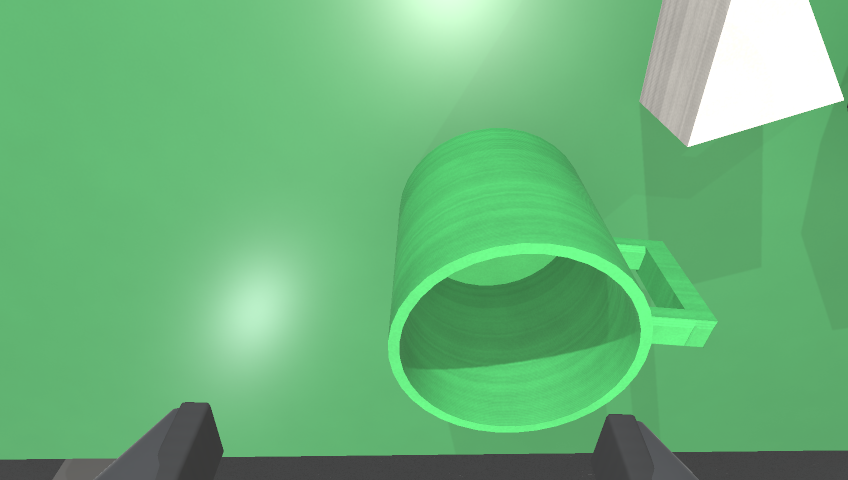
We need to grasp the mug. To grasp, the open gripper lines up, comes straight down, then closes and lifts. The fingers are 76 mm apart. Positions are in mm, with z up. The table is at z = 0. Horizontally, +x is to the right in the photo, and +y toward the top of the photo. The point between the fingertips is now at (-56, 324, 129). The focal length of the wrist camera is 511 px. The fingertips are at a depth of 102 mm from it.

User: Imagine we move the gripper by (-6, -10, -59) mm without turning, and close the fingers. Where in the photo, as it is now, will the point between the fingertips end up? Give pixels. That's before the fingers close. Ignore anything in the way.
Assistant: (396, 287)

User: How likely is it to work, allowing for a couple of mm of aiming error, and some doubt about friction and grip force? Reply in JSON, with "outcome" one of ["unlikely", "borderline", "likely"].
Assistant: {"outcome": "likely"}

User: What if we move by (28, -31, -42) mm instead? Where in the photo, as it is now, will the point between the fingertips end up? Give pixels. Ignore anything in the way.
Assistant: (507, 376)

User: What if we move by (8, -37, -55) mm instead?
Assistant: (439, 356)

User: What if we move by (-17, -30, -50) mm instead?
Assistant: (359, 354)

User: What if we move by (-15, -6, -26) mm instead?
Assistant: (354, 355)

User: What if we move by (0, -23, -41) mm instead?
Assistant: (413, 358)
